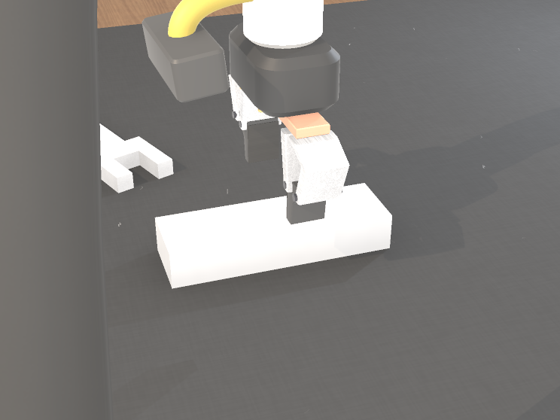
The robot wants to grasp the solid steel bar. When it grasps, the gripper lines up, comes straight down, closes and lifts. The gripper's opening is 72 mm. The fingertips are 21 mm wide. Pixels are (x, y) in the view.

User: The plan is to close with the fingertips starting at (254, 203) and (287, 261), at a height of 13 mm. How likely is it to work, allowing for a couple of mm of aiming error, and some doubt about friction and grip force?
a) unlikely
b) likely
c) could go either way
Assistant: b
